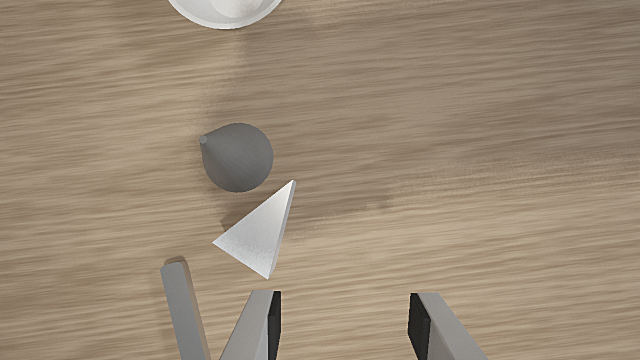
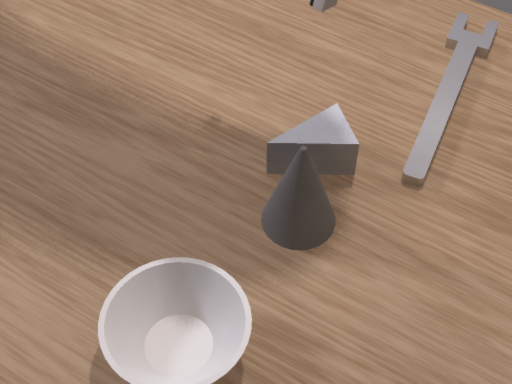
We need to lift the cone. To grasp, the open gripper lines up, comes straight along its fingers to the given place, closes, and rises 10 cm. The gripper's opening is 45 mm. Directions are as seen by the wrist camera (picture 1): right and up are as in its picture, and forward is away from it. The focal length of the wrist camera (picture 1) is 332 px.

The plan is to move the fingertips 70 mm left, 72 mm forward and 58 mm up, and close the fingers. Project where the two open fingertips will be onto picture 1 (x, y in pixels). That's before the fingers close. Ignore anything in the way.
[173, 160] and [252, 161]

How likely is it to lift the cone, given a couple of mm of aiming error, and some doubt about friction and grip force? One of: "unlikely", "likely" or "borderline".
borderline
